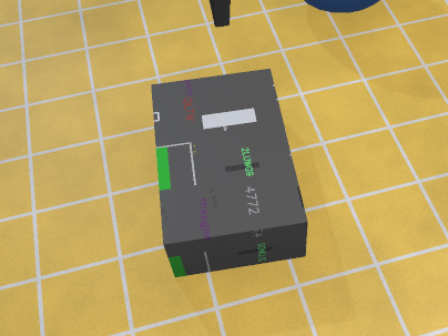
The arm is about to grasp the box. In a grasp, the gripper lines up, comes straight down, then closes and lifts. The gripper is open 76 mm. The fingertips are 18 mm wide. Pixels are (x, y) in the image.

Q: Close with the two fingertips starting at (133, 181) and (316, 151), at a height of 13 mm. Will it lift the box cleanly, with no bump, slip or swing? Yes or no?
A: Yes
